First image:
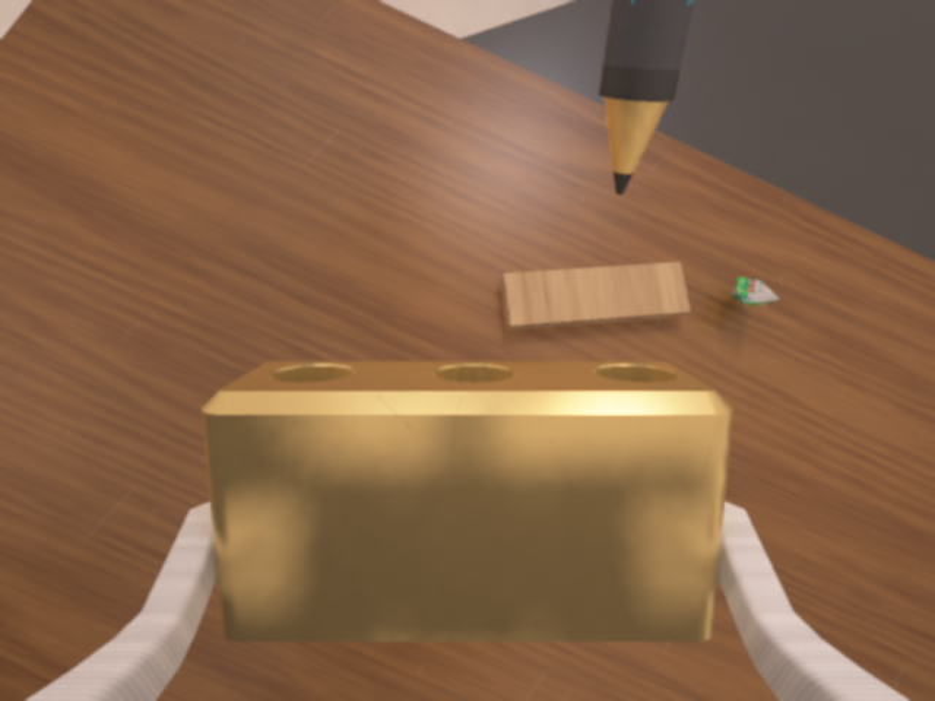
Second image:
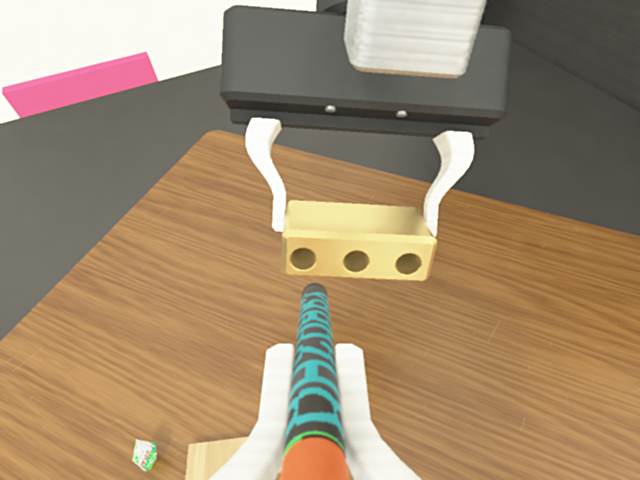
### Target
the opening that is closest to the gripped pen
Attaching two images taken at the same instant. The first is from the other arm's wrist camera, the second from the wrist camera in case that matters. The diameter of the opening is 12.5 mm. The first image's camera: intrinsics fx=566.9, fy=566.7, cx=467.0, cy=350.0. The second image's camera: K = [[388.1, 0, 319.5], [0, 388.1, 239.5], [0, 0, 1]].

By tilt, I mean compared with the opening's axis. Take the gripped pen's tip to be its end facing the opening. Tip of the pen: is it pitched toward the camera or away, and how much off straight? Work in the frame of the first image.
Away, 18.9°
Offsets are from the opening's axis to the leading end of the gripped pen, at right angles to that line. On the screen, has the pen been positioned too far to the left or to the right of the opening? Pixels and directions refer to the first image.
It has been positioned too far to the left.
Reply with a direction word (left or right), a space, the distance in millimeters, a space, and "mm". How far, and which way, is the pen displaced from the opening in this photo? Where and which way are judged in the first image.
left 3.6 mm
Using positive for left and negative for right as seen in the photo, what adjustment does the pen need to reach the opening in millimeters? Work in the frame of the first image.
-3.6 mm
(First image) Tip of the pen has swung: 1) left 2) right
1
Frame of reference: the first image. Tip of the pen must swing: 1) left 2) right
2
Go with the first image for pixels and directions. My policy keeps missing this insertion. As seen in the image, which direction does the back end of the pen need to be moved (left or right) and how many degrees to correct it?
Left, 7.3 degrees
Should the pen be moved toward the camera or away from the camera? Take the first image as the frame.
away from the camera
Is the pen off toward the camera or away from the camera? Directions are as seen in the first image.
toward the camera
